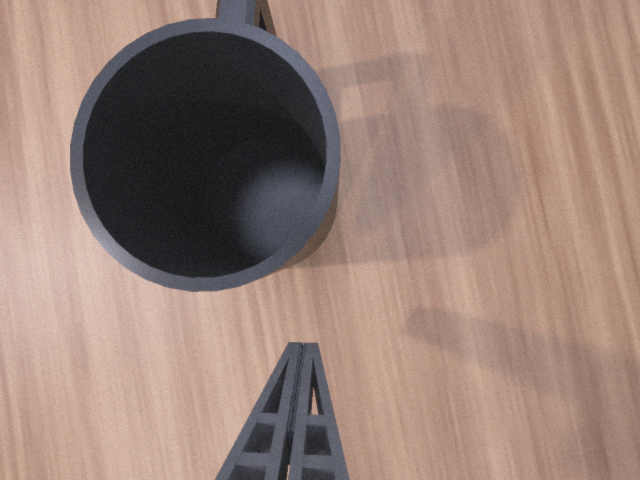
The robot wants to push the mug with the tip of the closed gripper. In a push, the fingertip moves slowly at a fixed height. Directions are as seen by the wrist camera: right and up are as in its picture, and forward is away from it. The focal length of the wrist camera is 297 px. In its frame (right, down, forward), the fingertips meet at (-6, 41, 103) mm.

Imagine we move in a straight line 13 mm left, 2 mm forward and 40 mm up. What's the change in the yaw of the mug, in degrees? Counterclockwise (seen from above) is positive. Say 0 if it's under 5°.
0

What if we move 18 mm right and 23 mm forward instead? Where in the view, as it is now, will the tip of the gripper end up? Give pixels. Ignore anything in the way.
(349, 335)

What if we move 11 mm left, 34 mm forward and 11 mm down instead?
(283, 351)
